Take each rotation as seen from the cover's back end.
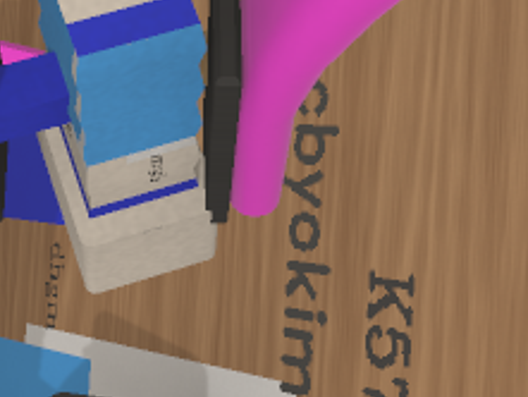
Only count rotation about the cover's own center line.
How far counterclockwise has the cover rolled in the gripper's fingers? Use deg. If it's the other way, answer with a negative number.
+18
